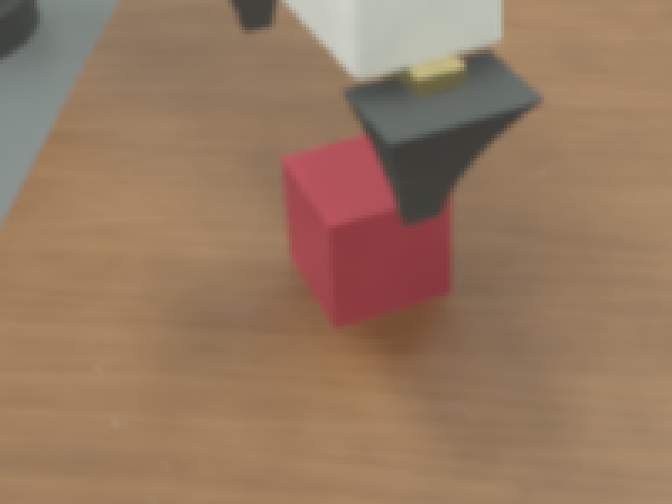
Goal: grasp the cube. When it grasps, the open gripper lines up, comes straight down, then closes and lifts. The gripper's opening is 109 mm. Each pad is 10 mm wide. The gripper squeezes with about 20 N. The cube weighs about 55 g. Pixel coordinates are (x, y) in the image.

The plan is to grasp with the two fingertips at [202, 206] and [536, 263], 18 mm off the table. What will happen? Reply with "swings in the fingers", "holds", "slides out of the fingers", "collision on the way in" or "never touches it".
holds
